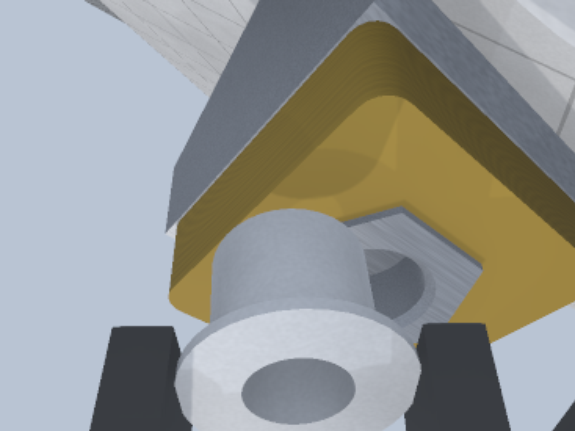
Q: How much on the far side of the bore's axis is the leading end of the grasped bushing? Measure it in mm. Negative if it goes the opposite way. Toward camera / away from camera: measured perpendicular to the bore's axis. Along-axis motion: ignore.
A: -26.2
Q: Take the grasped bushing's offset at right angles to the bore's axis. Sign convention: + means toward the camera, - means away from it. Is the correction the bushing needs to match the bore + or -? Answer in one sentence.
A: The correction is -.
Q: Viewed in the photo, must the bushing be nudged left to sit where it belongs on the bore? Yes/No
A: No
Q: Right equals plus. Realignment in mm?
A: 13.9 mm
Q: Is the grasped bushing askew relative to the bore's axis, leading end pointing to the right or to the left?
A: left
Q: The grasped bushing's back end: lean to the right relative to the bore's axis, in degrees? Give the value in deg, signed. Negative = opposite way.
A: 3
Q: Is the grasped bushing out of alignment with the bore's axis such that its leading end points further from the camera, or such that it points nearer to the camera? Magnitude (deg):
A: further, 6°
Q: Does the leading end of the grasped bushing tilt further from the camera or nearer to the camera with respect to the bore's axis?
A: further
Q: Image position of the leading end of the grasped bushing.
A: [289, 272]
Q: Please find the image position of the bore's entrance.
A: [363, 298]
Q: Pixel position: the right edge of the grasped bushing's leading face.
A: [365, 263]
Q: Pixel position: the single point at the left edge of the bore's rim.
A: [302, 302]
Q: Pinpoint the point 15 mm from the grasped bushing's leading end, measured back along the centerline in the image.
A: [294, 339]
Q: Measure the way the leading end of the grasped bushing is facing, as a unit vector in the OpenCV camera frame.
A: [-0.05, -0.79, 0.61]
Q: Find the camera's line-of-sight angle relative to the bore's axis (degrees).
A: 52°
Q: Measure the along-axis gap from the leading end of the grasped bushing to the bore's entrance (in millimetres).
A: 13.7 mm
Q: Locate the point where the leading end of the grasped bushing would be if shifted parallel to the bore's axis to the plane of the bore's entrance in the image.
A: [288, 214]
